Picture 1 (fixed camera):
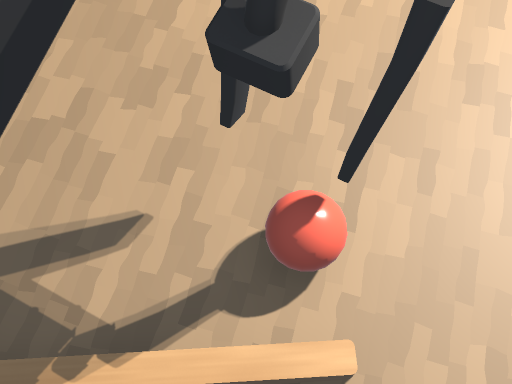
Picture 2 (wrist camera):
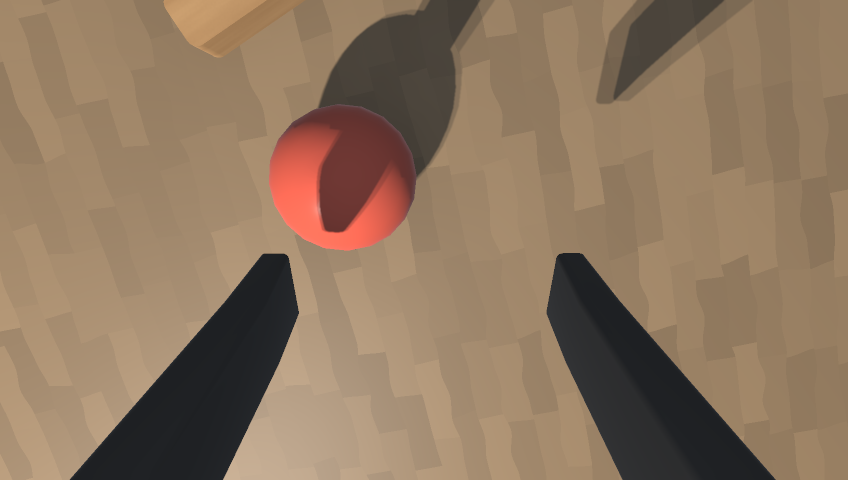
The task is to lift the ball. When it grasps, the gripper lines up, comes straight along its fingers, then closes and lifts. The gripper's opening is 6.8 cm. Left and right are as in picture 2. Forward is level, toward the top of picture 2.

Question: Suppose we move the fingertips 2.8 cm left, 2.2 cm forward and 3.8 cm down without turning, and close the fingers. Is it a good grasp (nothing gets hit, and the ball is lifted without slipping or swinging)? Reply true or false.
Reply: true
